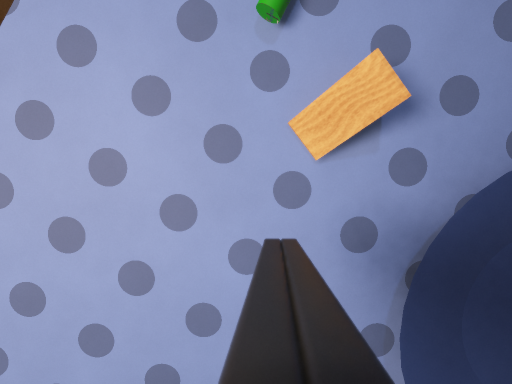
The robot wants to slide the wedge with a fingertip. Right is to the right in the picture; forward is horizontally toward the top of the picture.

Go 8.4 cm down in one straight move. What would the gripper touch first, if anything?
The table
